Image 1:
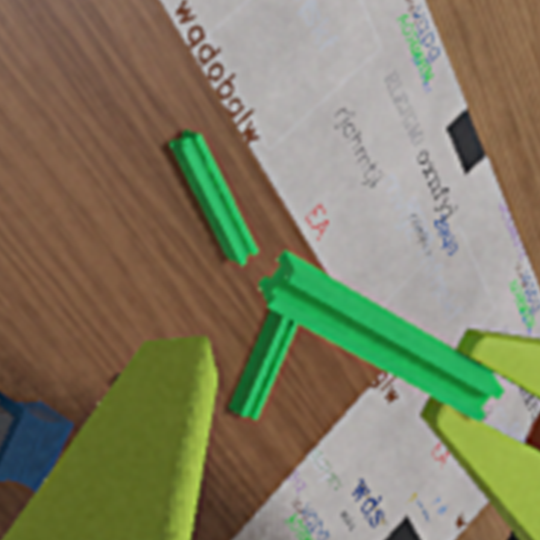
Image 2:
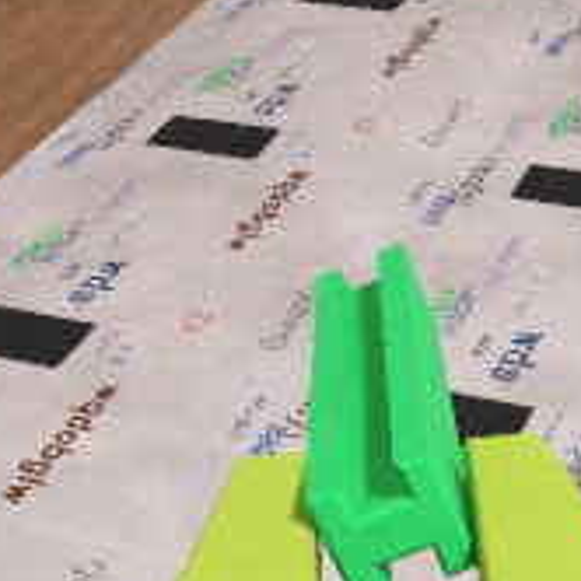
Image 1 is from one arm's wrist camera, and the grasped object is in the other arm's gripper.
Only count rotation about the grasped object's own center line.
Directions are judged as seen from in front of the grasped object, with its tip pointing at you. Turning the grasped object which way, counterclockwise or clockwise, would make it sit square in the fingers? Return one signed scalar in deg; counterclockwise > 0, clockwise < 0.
+19
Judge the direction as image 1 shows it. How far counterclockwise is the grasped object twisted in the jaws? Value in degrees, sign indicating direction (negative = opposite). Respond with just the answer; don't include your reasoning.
-19
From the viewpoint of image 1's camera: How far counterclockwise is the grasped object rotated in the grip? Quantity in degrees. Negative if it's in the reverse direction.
-19
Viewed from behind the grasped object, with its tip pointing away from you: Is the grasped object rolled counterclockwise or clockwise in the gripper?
counterclockwise
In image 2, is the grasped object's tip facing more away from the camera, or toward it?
away
